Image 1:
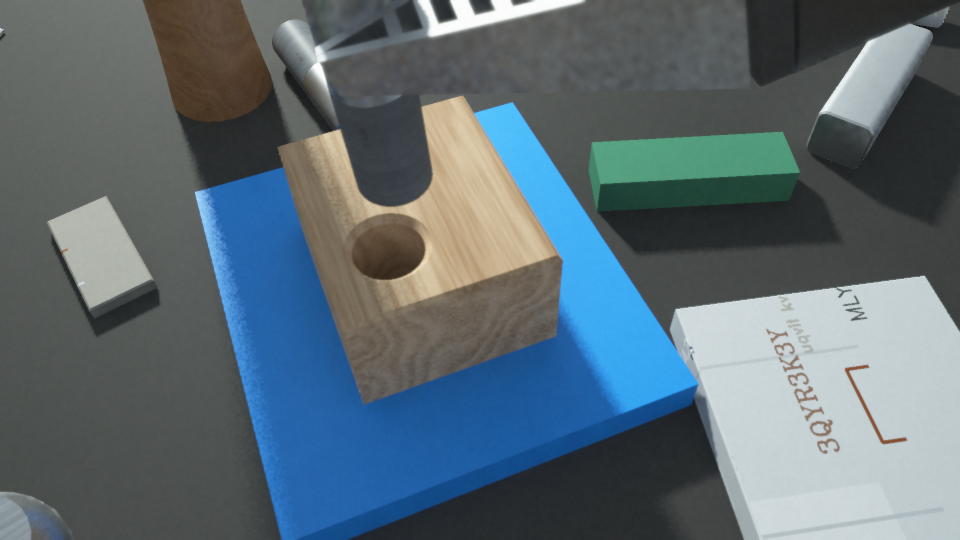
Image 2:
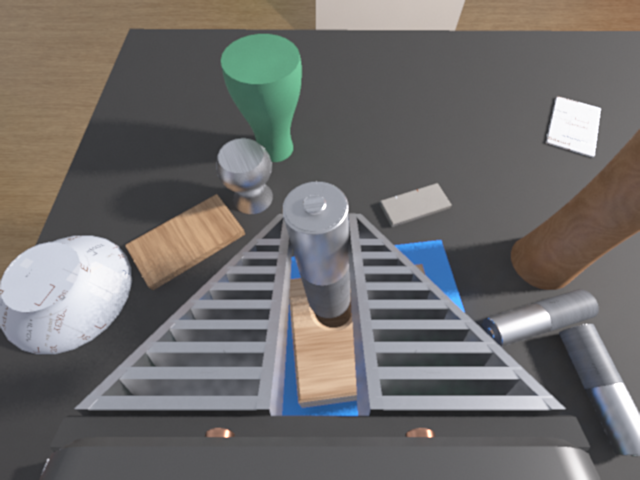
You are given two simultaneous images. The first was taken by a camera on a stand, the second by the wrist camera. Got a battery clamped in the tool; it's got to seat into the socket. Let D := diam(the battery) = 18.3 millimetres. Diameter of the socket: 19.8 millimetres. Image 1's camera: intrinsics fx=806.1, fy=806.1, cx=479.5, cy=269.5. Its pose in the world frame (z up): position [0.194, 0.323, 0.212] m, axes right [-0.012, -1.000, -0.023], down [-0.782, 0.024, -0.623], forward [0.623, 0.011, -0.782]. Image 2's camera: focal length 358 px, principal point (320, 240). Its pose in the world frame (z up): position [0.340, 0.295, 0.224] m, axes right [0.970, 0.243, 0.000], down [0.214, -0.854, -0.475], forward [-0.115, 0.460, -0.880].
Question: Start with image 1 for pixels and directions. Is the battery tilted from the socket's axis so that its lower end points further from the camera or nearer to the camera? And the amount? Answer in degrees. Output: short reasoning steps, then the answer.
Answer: If it were straight, the battery would be seen about 46° from end-on
It's seen about 41° from end-on
Its top leans 46 - 41 = 5° nearer to the camera, so its lower end points further from the camera
Final answer: 5° further
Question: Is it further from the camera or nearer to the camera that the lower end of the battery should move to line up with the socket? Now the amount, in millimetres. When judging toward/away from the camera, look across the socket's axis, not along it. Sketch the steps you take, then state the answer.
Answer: Image 1: lower end at (394, 177), socket at (387, 246)
Image 2: lower end at (328, 297), socket at (333, 307)
Let g be the gap along the axis, d the offset away from image 1's camera, and s the offset to the right in image 1
s ≈ 4.5 mm
In image 1 it looks 15.8 mm out along the axis: 0.65 g + 0.76 d - 0.01 s = 15.8
In image 2 it looks -2.3 mm across the axis (right is positive): 1.0 d + 0.05 s = -2.3
Solving: g = 27.3 mm, d = -2.5 mm
Final answer: 2.5 mm further
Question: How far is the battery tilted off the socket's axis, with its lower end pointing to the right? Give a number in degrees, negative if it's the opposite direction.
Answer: 3
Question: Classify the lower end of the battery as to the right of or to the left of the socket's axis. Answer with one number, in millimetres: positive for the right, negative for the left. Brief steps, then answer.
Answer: Lower end at (394, 177), socket at (387, 246)
Gap along the axis ≈ 27.1 mm
Pushed straight in, it lands at (405, 250)
Its miss has a component of 17.1 px to the right
Scale that way ≈ 3.79 px/mm
Offset = 17.1 / 3.79 = 4.5 mm
Final answer: 4.5
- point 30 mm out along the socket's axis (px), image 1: (373, 164)
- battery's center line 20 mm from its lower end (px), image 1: (381, 118)
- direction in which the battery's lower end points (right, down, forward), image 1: [0.06, 0.54, 0.84]
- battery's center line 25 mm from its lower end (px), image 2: (324, 271)
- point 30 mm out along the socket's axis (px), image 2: (335, 285)
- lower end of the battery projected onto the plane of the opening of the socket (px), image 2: (327, 315)
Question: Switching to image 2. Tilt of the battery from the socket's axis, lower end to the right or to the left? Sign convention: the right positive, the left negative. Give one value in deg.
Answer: 5
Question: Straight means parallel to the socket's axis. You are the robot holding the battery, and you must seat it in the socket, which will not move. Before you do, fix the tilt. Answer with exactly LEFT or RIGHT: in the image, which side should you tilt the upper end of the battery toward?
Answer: RIGHT
